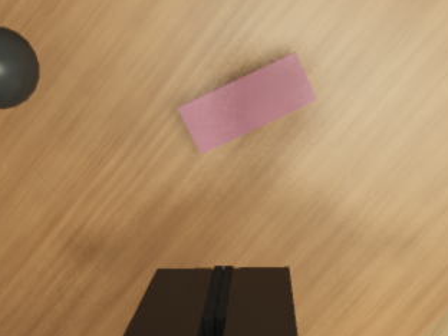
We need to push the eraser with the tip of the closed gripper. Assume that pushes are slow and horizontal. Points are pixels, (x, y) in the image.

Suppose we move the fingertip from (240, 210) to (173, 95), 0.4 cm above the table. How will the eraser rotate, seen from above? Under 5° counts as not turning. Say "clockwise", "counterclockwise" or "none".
clockwise

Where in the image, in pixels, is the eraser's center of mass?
(247, 102)

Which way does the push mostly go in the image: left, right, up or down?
up
